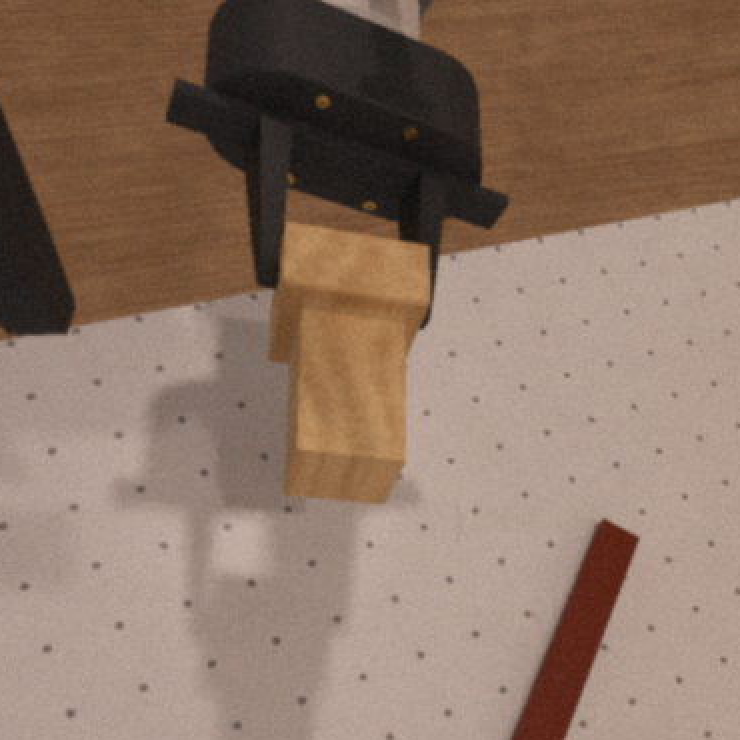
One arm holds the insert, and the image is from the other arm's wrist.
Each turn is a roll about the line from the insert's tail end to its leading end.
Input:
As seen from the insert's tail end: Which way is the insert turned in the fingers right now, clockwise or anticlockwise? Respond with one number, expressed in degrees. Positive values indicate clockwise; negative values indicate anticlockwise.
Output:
10.6
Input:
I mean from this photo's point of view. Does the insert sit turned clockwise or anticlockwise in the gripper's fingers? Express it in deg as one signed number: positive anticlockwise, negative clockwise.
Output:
10.6
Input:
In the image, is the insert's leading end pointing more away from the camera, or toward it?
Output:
Toward
